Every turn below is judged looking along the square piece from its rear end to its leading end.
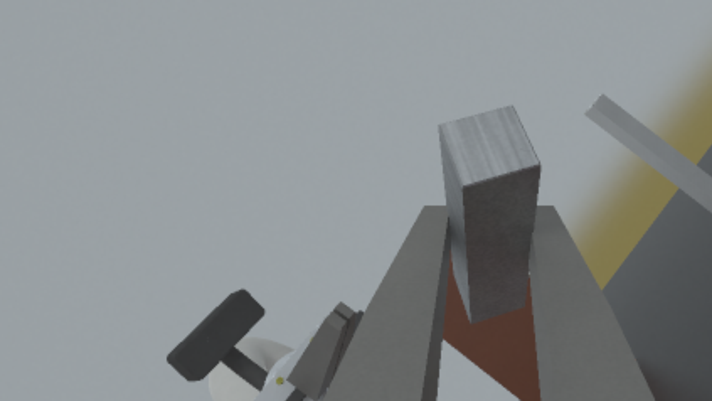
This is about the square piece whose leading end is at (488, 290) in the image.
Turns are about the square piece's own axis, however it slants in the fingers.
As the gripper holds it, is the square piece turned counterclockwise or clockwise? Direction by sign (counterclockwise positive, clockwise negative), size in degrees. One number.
19.0

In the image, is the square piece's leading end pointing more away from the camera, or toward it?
Away

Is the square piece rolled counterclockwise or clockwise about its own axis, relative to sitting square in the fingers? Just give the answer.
Counterclockwise
